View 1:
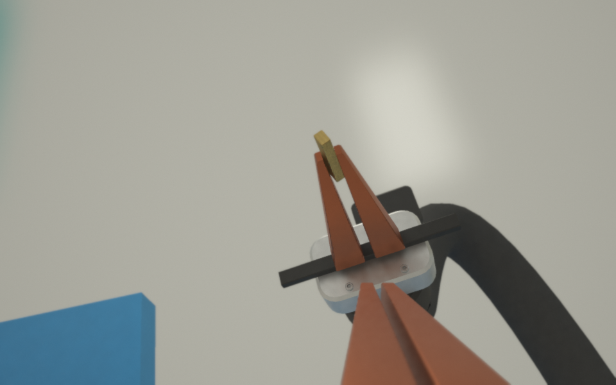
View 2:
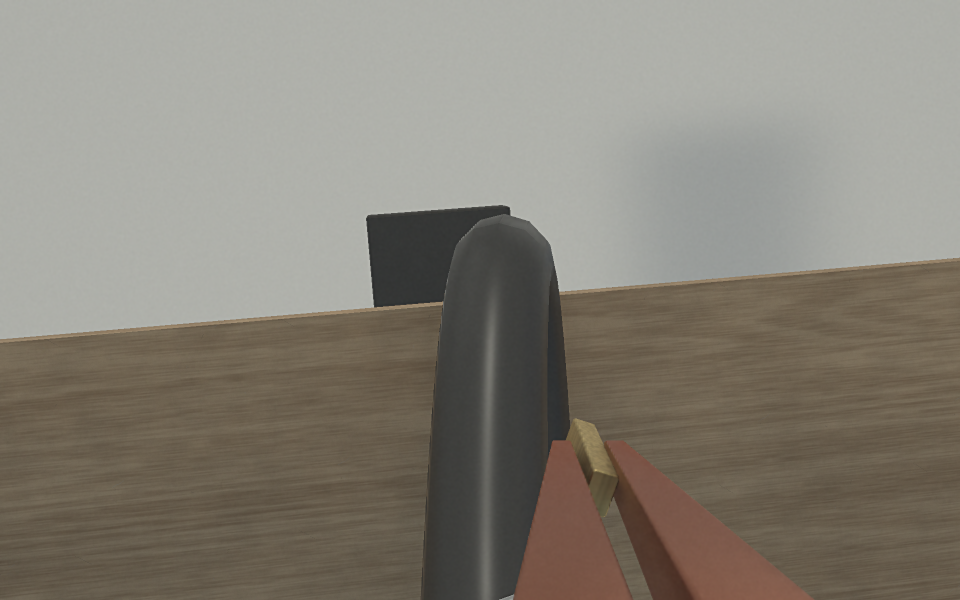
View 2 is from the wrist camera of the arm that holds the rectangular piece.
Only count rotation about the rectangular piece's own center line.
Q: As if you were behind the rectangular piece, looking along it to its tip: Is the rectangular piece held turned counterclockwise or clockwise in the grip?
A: clockwise
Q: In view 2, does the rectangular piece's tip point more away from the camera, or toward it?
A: away
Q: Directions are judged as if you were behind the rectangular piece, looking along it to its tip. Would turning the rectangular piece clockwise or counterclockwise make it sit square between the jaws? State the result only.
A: counterclockwise
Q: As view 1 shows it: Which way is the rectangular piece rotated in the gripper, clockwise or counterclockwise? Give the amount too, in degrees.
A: 18 deg counterclockwise
